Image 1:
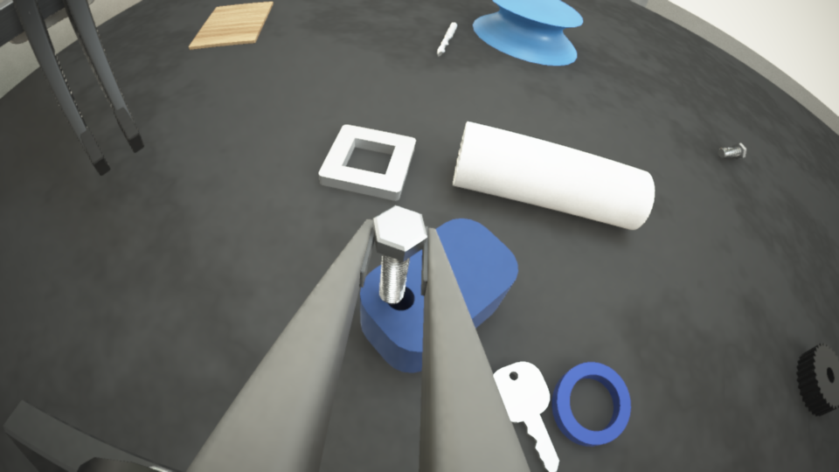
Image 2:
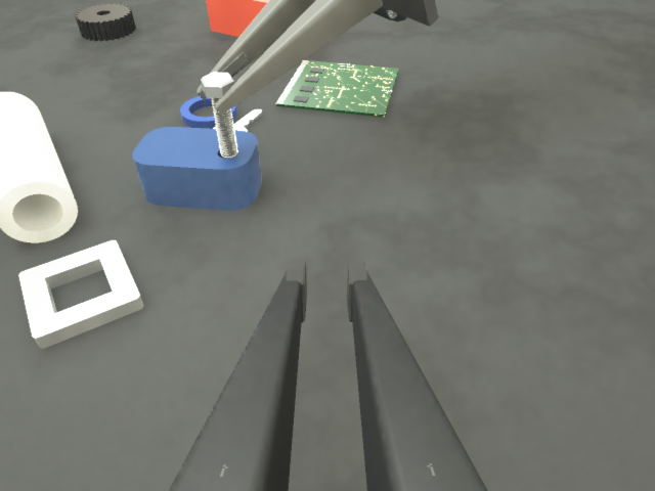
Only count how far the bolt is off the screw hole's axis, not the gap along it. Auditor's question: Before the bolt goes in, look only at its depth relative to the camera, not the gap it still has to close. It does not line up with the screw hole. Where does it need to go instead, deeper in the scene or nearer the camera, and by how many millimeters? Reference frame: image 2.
Deeper in the scene, 3.1 mm
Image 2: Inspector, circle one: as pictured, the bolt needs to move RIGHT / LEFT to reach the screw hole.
Left
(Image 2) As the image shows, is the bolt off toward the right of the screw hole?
Yes
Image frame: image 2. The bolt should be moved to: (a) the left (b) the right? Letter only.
a
